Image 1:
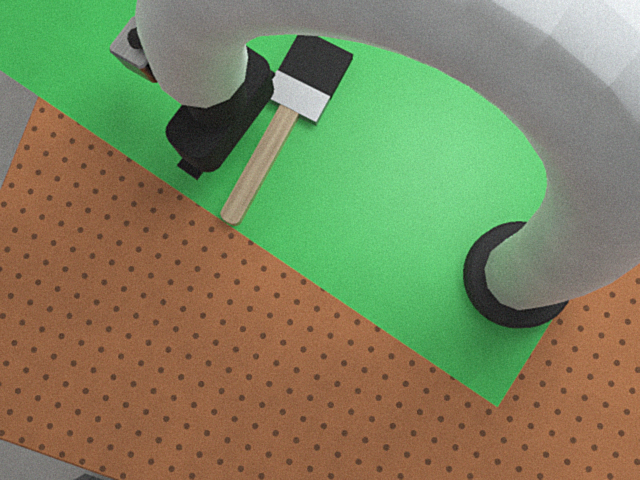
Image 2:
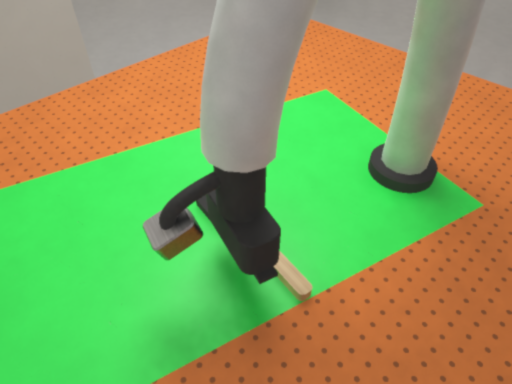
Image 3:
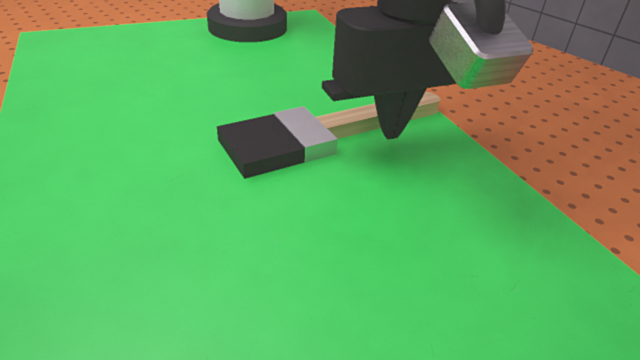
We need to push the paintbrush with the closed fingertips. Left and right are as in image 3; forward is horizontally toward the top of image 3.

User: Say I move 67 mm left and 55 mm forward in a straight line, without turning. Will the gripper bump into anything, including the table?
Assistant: Yes.
